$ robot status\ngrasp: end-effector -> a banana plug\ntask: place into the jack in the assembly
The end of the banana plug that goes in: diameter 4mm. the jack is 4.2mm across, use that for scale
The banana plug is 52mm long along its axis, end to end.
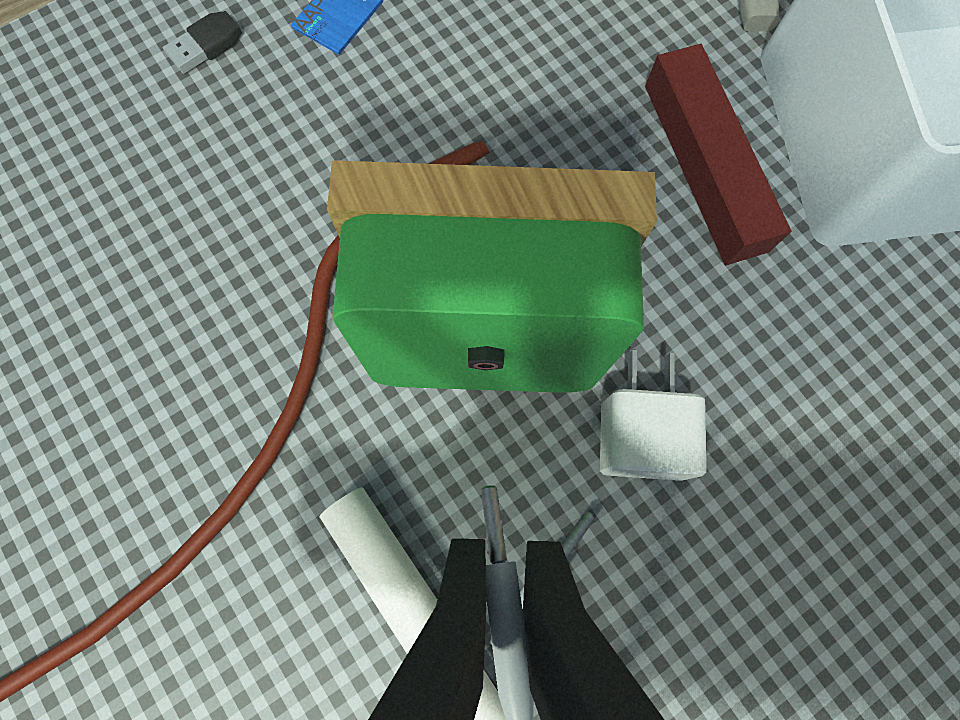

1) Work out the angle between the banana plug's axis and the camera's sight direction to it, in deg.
82
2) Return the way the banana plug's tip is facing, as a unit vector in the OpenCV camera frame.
[-0.13, -0.94, 0.32]
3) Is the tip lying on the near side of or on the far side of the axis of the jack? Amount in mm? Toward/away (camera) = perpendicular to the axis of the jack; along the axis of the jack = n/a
1.7 mm to the far side
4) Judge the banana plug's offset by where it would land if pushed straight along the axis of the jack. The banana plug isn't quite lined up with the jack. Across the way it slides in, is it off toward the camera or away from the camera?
away
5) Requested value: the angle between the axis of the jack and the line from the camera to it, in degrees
76
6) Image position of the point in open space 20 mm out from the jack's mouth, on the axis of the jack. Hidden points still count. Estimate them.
(483, 445)
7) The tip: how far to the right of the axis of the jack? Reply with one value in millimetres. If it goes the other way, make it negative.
1.5
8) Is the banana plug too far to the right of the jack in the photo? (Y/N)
Y
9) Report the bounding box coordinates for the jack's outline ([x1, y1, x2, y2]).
[477, 363, 494, 368]
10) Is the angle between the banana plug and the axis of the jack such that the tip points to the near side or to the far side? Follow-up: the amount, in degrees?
4 degrees to the far side
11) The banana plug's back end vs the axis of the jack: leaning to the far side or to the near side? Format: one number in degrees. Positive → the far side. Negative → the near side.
-4
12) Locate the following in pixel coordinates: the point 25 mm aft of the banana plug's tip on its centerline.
(503, 595)
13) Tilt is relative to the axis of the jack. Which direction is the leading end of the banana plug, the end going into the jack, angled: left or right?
left
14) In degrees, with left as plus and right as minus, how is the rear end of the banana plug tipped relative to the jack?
-9°
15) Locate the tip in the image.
(488, 486)
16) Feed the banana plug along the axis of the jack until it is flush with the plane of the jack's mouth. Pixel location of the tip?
(491, 367)
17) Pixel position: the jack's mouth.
(485, 366)
